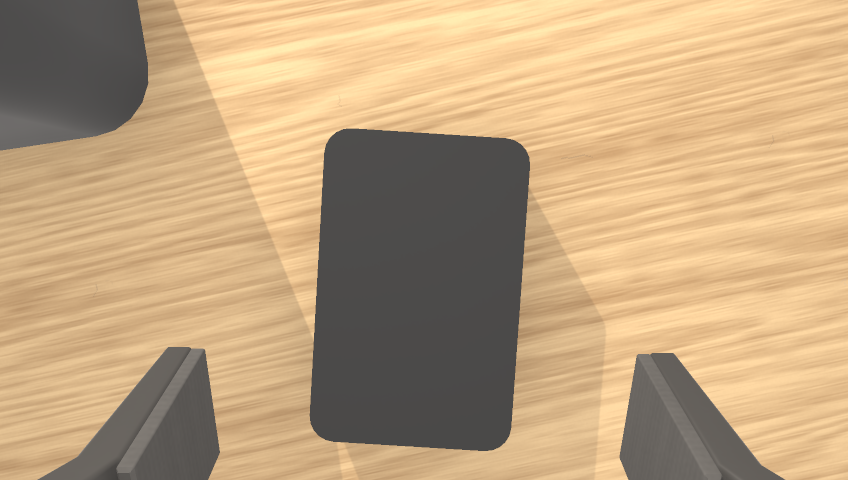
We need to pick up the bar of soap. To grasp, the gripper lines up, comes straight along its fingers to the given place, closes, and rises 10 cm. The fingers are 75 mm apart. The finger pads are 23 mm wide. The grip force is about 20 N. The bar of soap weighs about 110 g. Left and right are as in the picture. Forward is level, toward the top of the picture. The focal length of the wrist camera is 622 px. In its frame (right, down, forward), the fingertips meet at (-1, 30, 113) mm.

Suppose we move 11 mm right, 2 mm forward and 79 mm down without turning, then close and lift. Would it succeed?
No

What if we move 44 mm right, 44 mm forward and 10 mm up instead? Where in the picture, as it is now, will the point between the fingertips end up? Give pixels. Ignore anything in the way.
(689, 154)
